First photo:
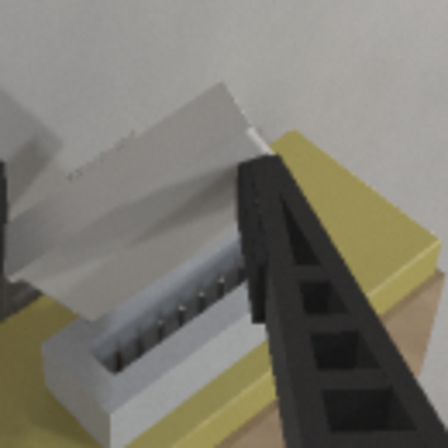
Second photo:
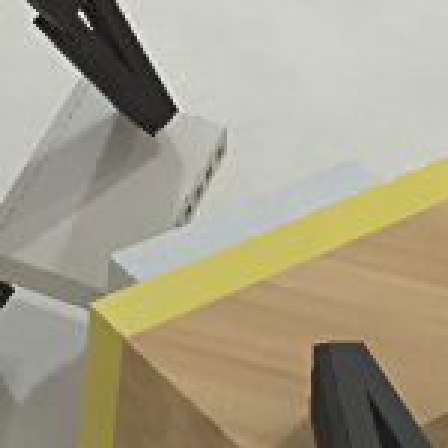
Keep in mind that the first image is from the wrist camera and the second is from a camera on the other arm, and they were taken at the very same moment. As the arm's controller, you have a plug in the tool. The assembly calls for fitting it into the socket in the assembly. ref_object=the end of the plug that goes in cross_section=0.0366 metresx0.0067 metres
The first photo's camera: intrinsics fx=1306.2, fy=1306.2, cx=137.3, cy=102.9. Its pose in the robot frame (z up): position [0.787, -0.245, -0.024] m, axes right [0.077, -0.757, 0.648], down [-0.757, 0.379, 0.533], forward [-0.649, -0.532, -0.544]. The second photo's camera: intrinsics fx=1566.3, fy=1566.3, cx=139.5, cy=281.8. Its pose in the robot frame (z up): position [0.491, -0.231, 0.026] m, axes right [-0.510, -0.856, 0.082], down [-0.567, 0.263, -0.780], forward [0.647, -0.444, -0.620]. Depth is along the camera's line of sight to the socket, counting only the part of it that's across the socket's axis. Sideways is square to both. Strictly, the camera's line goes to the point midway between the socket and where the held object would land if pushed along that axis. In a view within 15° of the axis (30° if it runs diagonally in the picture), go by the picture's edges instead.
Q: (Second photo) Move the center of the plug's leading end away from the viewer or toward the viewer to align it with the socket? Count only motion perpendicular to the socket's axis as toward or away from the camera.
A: toward
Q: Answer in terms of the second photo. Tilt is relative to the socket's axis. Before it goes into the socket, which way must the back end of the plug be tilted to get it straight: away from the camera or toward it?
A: The back end must be tilted 21° away from the camera.
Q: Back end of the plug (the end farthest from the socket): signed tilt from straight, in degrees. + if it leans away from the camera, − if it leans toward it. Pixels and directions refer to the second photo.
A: -21°
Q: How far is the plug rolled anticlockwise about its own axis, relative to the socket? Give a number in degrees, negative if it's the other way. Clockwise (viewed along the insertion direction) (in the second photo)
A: -18
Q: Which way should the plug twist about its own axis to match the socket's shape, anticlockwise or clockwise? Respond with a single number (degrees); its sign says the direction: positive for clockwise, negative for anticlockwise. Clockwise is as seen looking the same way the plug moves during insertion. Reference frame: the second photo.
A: -18
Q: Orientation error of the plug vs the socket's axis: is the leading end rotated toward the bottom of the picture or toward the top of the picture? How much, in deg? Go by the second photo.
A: 21 degrees up
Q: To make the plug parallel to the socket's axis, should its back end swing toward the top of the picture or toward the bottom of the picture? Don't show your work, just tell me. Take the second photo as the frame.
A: up
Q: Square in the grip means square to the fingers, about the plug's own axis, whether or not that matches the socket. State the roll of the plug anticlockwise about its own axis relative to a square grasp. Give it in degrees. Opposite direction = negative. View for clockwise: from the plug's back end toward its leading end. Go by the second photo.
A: 25
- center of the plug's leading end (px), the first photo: (182, 240)
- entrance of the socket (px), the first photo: (191, 295)
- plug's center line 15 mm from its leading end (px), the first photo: (145, 206)
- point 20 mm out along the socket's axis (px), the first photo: (194, 210)
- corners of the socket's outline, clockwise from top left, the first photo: (83, 346), (262, 221), (293, 247), (113, 376)
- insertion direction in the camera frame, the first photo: [0.01, 0.71, 0.70]
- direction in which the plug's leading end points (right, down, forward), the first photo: [0.38, 0.40, 0.84]
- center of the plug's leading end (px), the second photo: (182, 223)
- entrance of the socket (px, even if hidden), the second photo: (230, 248)
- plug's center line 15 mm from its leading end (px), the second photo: (93, 194)
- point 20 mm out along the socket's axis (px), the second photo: (148, 181)
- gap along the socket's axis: 11 mm
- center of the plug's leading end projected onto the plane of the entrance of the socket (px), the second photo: (228, 261)
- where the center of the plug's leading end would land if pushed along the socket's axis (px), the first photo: (181, 285)
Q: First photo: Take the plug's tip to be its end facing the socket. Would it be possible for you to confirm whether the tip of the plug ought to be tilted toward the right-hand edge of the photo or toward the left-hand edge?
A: It ought to be tilted toward the left-hand edge.
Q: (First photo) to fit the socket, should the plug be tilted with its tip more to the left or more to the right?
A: left
